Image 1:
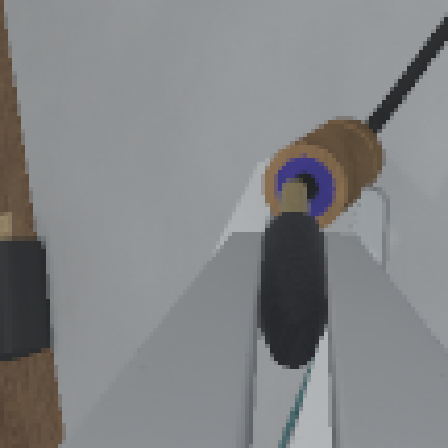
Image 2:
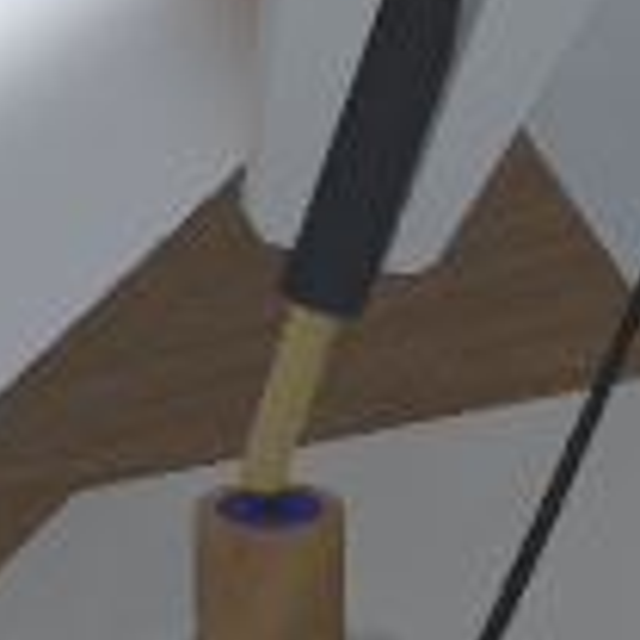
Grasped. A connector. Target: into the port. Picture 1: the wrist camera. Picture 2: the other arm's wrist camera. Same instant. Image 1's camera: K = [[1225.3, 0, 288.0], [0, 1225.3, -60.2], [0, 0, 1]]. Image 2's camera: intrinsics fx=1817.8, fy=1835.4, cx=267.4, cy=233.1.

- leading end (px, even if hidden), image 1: [294, 190]
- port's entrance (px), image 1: [304, 187]
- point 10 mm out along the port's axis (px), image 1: [285, 201]
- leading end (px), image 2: [258, 486]
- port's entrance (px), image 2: [269, 507]
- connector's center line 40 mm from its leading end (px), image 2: [403, 49]
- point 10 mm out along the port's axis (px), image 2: [268, 397]
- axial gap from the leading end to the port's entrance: 2.1 mm
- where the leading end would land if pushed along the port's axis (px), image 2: [258, 509]
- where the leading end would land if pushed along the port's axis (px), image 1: [298, 187]

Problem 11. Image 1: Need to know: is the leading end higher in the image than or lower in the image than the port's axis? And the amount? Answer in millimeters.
lower, 0.1 mm

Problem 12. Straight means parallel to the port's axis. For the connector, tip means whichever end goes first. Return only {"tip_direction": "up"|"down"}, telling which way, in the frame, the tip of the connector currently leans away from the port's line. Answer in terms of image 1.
{"tip_direction": "up"}

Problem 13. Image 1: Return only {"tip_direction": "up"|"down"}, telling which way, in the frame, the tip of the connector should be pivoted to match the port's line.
{"tip_direction": "down"}

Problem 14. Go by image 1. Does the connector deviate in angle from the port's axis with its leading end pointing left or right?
left

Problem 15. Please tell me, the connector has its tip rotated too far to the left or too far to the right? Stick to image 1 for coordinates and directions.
Too far to the left.
